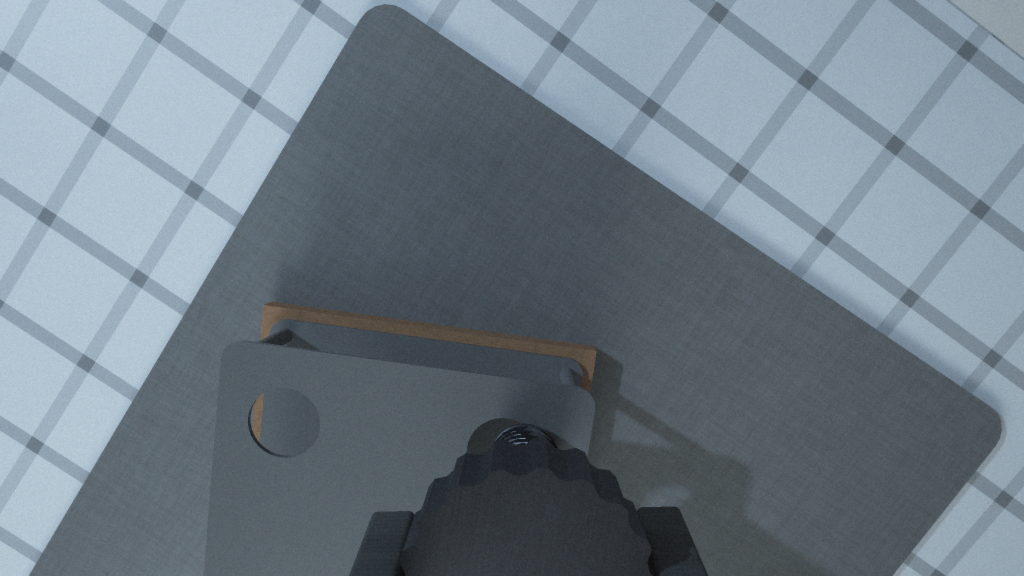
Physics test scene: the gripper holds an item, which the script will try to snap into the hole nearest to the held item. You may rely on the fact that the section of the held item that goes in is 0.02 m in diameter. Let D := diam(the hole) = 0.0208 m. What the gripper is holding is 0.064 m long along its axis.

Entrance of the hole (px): (502, 453)
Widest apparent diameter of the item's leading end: 64 px
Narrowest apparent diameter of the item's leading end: 61 px
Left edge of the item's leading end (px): (492, 454)
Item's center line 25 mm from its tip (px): (525, 495)
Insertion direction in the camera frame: [0.01, -0.13, 0.99]
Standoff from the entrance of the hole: 1.9 mm
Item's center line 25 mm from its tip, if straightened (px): (525, 495)
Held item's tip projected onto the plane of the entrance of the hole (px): (524, 452)

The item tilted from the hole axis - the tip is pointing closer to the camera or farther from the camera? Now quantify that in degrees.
0 degrees
